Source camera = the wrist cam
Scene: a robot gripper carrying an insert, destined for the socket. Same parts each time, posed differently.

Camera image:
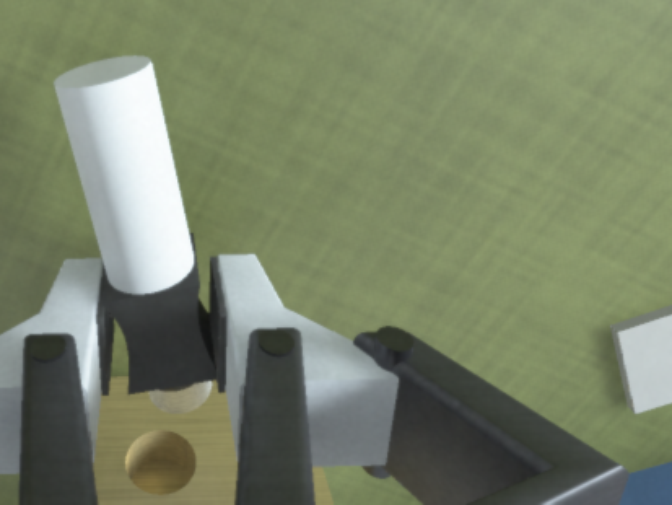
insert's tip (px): (181, 388)
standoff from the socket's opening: 13.8 mm

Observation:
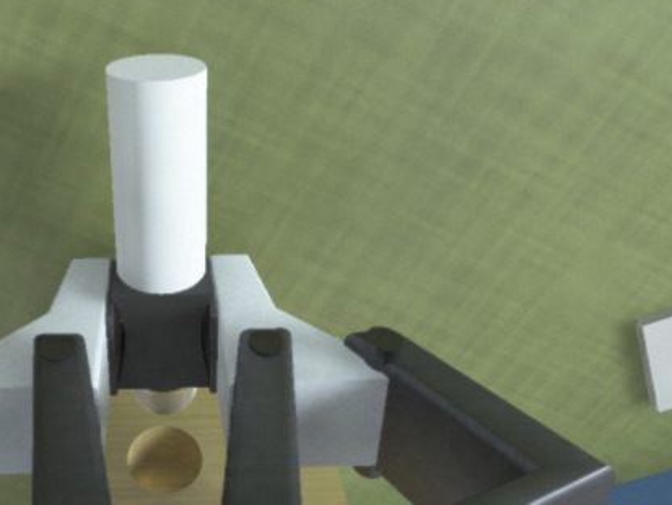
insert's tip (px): (164, 389)
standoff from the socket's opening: 8.2 mm

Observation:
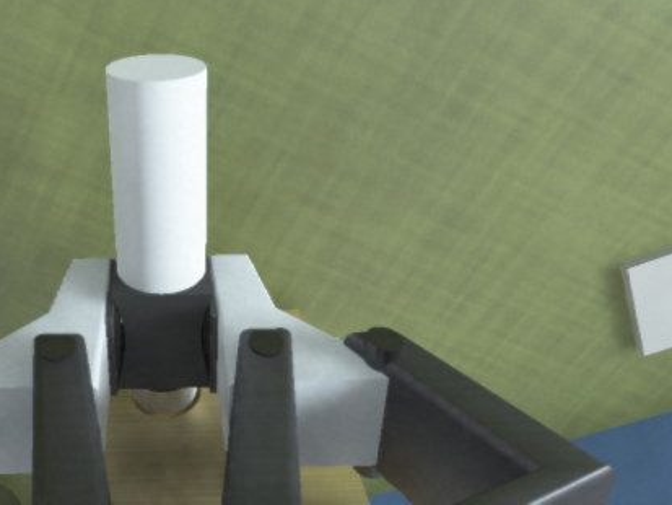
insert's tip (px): (164, 389)
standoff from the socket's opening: 0.2 mm

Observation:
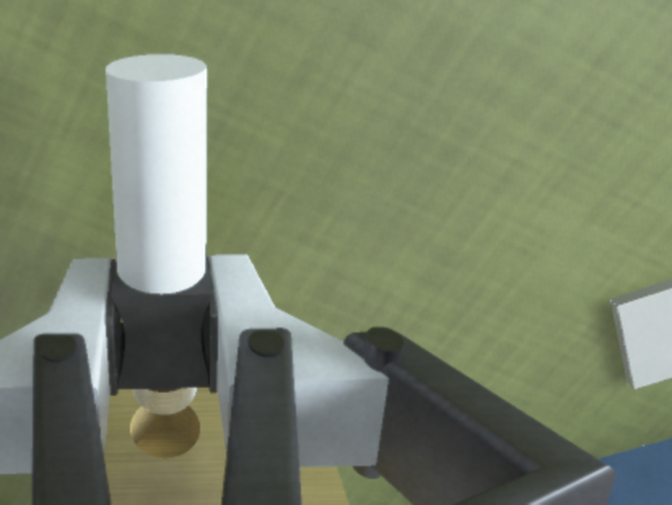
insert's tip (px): (164, 389)
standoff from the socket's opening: 8.5 mm

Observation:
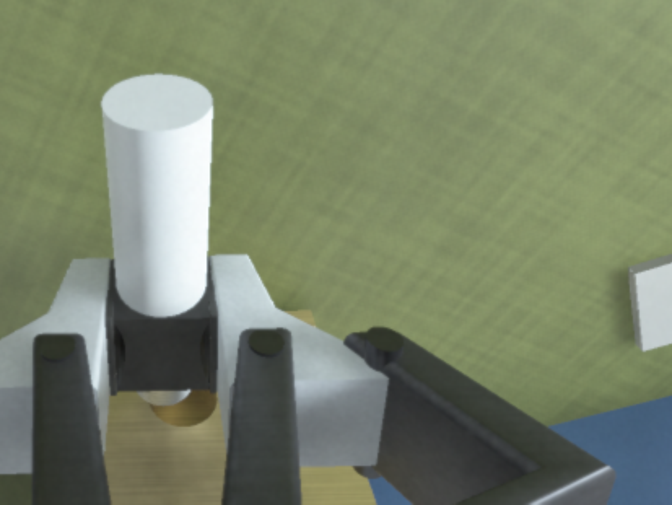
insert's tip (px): (163, 378)
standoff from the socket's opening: 3.2 mm

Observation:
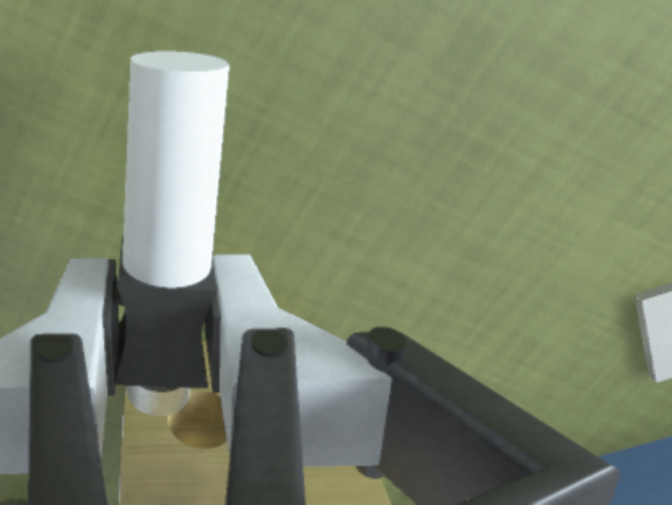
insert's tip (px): (158, 392)
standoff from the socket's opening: 9.7 mm

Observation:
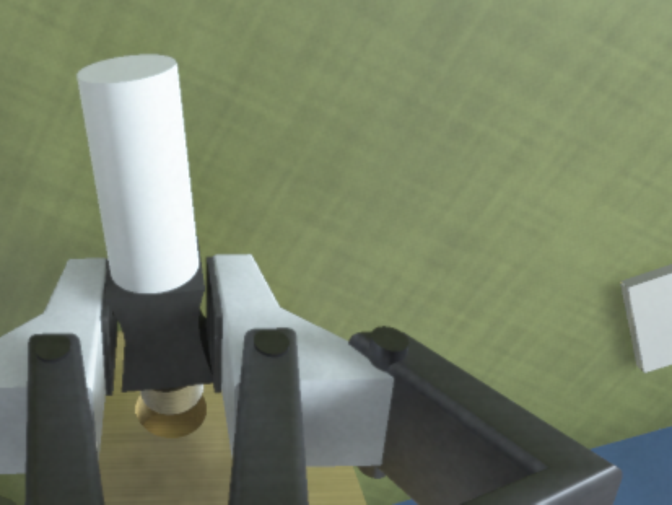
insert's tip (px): (171, 389)
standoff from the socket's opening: 4.4 mm

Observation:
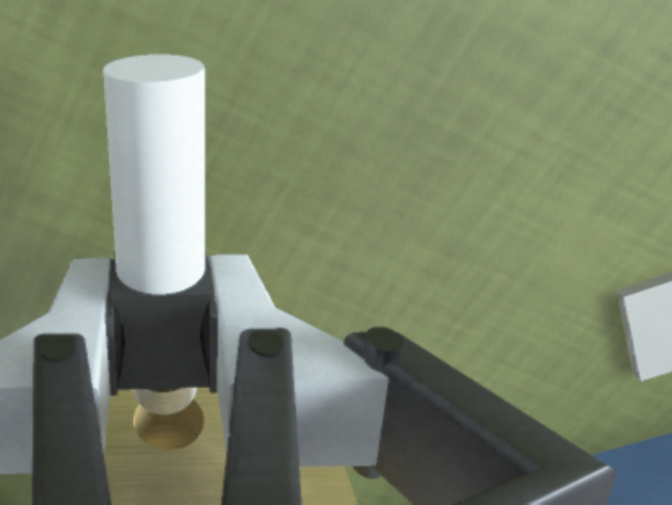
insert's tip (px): (164, 389)
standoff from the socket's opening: 6.7 mm
